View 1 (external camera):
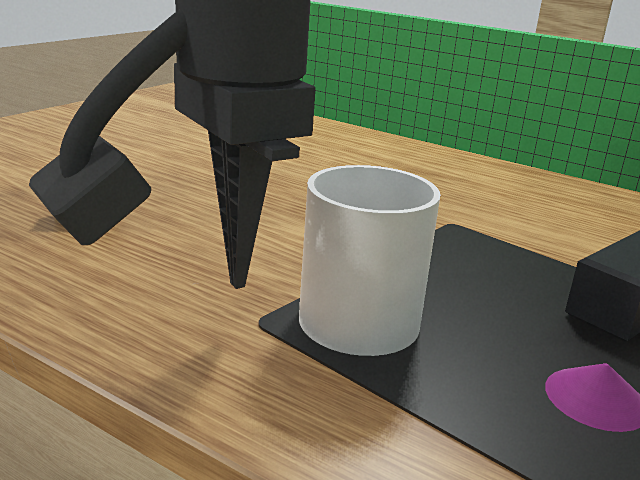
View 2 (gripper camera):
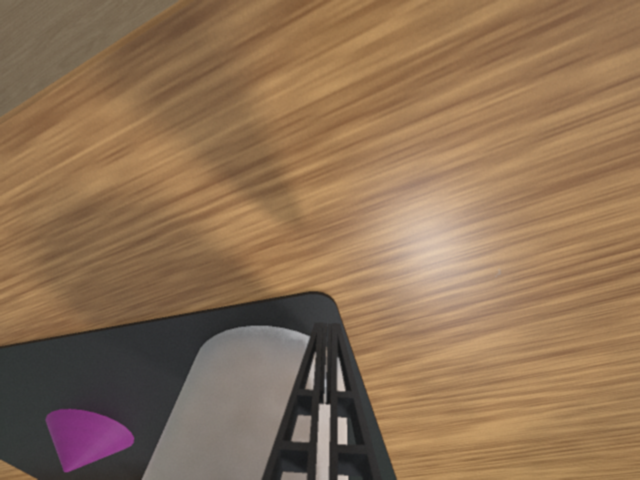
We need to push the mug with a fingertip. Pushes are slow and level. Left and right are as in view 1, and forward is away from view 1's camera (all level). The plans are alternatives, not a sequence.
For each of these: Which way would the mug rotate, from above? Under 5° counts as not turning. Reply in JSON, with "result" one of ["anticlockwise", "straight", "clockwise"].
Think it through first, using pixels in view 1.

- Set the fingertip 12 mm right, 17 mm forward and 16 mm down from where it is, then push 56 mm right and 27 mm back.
Center of mass: (369, 262)
Path: (258, 296) to (349, 324)
Looking along the push, its line passes 33 mm right of the center of mass.
Pushing on the right turns it counterclockwise.
Answer: {"result": "anticlockwise"}

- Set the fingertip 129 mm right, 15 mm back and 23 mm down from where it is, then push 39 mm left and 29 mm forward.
Center of mass: (369, 262)
Path: (454, 345) to (383, 316)
Looking along the push, its line passes 1 mm right of the center of mass.
That leaves almost no lever to turn it.
Answer: {"result": "straight"}
